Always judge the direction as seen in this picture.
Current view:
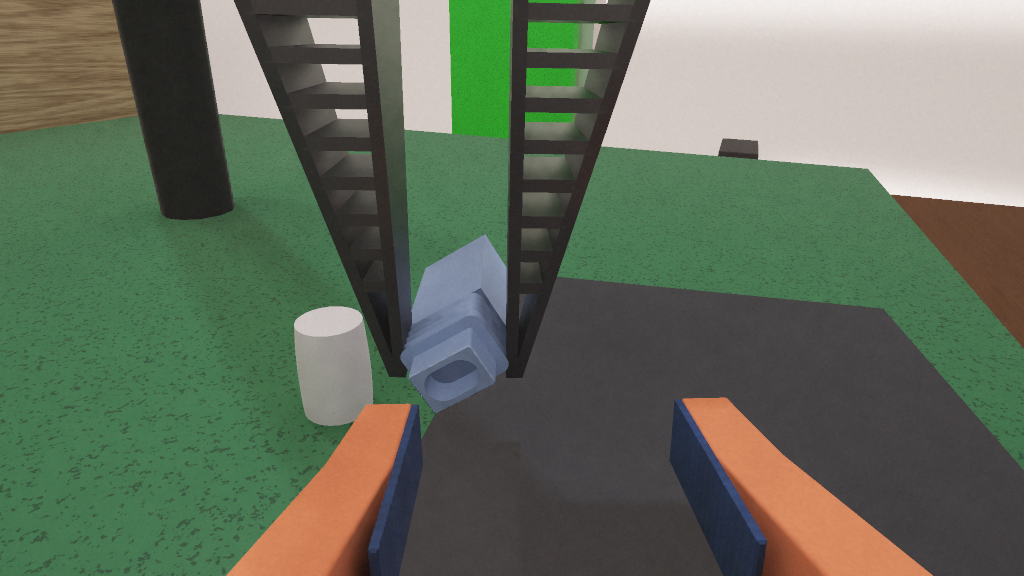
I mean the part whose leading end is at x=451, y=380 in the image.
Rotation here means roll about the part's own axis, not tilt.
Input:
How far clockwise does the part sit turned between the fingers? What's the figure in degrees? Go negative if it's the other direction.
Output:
-31
